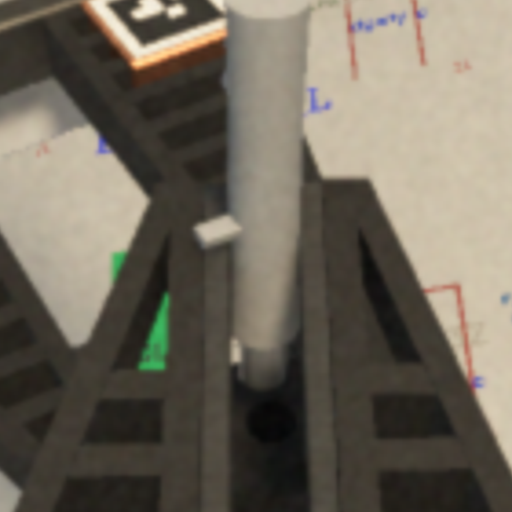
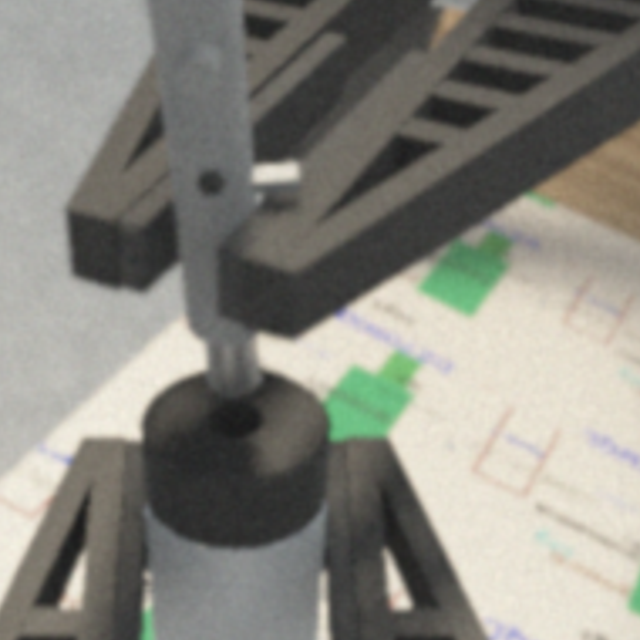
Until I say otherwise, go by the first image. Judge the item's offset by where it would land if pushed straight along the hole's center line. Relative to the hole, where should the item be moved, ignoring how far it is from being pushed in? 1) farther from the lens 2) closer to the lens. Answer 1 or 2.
2
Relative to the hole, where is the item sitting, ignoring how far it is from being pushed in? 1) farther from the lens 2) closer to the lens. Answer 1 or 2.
1
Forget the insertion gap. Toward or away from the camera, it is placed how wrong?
Too far away from the camera
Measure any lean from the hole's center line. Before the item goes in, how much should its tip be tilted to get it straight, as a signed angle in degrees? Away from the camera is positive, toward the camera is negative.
+7°
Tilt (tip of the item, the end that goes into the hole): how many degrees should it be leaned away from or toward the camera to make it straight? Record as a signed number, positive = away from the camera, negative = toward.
7°
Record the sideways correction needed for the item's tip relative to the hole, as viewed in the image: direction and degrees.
Right, 2°
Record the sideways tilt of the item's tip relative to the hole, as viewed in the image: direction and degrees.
Left, 2°
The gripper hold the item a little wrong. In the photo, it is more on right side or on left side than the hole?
Left side
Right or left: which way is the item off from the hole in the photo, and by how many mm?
Left, 0.6 mm
